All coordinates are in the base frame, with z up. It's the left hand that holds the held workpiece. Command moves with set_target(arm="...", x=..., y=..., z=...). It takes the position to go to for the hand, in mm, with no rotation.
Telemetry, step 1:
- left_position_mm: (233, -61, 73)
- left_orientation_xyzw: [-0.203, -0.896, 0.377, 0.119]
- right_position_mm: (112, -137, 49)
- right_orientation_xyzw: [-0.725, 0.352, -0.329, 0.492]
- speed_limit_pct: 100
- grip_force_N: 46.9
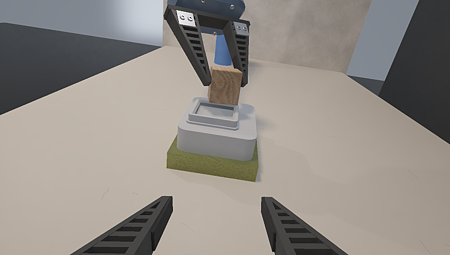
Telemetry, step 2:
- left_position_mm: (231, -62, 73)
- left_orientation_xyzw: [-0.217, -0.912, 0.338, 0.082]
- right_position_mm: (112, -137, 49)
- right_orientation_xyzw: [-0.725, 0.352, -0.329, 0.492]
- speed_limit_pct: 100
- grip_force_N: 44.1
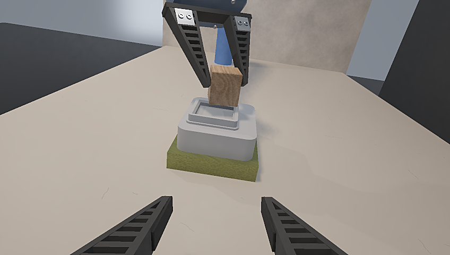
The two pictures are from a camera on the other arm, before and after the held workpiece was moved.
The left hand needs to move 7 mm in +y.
set_target(arm="left", x=231, y=-55, z=73)
